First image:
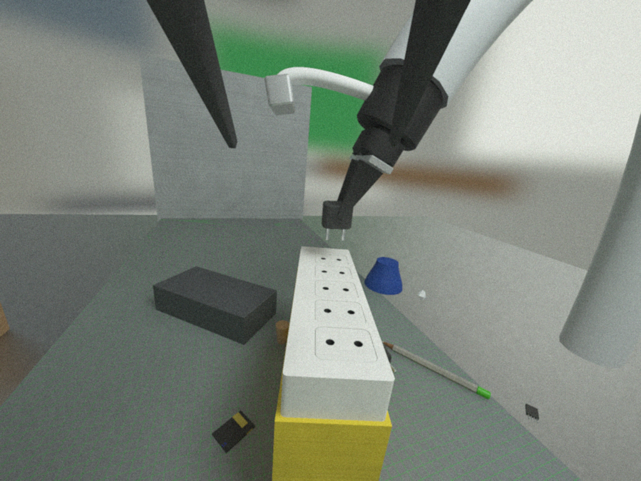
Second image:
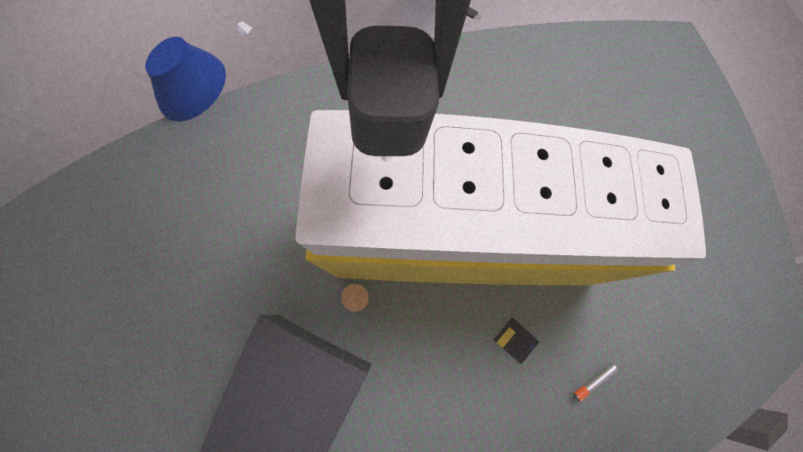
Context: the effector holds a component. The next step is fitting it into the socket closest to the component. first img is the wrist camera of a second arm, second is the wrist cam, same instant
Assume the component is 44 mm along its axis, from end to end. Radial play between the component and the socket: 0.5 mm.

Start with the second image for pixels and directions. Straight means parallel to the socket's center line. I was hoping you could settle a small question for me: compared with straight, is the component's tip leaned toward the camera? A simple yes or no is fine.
No
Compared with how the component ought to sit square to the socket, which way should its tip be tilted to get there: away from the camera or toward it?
Toward it
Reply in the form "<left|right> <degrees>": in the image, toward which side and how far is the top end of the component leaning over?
right 3.6
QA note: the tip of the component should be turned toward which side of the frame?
Right
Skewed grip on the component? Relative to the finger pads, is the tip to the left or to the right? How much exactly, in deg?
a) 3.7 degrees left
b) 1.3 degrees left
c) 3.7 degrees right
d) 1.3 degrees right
a
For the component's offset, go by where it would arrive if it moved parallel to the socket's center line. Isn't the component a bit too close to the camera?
No
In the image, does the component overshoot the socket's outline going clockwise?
No.
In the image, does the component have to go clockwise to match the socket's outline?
Yes.
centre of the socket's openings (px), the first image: (331, 259)
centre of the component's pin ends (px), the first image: (334, 239)
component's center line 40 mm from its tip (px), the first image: (337, 206)
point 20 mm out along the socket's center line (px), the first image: (332, 243)
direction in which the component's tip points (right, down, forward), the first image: [-0.06, 0.92, 0.38]
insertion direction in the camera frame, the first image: [-0.09, 0.95, 0.31]
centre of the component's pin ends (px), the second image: (386, 133)
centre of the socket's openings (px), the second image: (387, 162)
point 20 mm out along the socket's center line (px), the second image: (386, 143)
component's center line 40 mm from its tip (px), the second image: (392, 74)
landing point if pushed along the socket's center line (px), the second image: (387, 159)
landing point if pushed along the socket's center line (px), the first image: (332, 259)
